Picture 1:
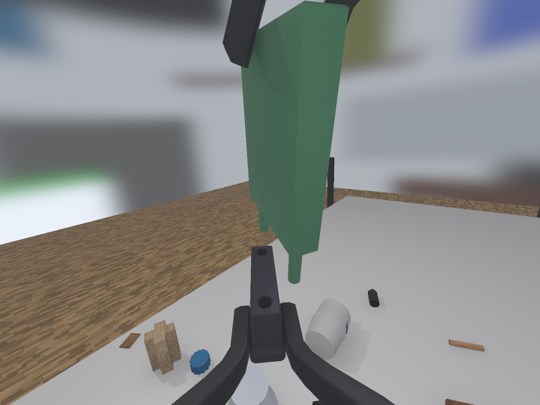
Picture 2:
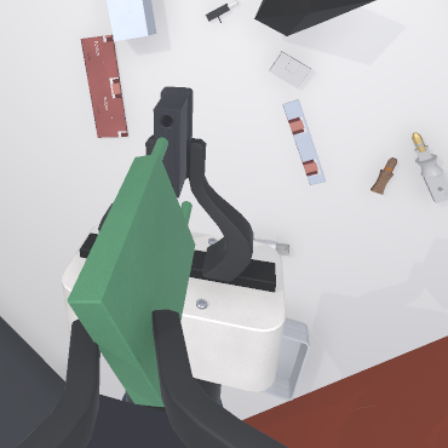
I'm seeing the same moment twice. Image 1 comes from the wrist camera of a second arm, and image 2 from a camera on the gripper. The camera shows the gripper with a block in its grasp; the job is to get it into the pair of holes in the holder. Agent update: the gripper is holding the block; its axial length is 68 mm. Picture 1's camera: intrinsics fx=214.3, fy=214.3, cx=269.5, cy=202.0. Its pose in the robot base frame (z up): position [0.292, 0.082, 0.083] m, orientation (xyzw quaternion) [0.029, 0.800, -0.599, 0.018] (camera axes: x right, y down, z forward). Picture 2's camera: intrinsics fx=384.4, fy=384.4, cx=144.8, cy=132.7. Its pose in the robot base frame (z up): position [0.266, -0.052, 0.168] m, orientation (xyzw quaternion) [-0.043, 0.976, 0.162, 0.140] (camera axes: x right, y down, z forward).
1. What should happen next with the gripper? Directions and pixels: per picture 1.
Tilt the block's back end 7.0 degrees to the far side, pivoting on its tip. Roll it 17.0 degrees clockwise, as seen from its back end. Move the block 5.8 mm left and 1.1 mm to the far side. Then guide it straight in.

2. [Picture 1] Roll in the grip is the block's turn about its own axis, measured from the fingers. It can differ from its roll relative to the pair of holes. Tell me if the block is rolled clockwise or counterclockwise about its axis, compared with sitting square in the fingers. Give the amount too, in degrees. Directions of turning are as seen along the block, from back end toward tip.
Counterclockwise, 20.3 degrees
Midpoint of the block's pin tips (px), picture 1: (277,251)
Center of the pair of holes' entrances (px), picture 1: (263,273)
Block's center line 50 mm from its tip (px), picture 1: (277,112)
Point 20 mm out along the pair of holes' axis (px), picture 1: (260,230)
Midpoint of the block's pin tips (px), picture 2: (175,174)
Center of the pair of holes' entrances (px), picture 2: (166,155)
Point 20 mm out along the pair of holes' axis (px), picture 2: (154,182)
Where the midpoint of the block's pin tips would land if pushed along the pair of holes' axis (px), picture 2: (181,160)
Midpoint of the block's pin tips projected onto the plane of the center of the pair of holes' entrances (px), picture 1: (277,274)

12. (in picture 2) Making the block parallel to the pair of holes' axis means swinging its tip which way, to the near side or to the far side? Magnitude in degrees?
Far side, 6.4 degrees

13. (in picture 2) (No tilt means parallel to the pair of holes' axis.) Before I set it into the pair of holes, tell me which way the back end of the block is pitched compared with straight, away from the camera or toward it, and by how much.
Away from the camera by 6.4°
